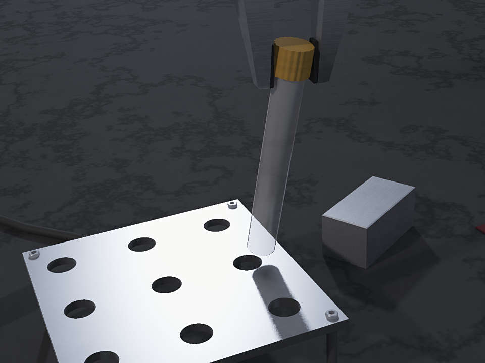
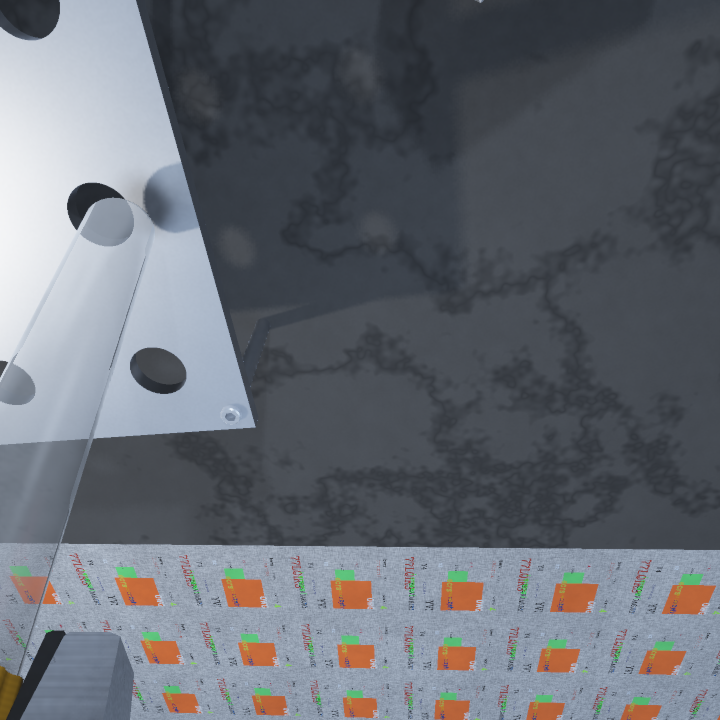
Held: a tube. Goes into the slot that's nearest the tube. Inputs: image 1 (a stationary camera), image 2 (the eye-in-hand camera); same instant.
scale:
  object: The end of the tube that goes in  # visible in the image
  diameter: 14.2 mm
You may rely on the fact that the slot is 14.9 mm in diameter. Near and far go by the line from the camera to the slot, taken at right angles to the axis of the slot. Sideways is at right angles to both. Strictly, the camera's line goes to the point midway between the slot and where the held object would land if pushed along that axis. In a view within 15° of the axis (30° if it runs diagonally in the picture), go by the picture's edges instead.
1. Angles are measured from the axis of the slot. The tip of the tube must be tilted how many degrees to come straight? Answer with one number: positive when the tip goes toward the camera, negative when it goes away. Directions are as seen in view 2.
+3°
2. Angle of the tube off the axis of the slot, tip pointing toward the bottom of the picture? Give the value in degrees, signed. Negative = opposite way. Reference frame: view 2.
-11
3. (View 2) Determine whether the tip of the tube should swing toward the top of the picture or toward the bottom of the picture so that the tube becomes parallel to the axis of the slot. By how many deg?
down, 11 degrees
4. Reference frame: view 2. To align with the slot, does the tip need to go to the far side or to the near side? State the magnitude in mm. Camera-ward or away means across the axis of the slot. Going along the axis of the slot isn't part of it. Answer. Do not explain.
far side, 5.6 mm
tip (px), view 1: [260, 248]
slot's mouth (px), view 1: [247, 262]
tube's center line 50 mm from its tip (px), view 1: [275, 161]
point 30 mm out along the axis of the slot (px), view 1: [244, 210]
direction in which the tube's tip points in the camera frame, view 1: [-0.12, 0.86, 0.50]
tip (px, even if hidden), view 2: [121, 226]
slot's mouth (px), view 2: [100, 215]
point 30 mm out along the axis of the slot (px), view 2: [34, 273]
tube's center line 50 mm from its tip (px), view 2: [57, 381]
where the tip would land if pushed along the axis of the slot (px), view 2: [132, 215]
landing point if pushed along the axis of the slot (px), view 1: [261, 259]
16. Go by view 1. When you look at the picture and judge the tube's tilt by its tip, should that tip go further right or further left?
The tip should go further right.
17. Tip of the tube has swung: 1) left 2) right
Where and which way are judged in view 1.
1
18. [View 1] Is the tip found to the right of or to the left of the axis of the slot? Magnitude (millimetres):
right, 6.9 mm
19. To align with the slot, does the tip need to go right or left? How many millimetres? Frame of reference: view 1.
left, 6.9 mm
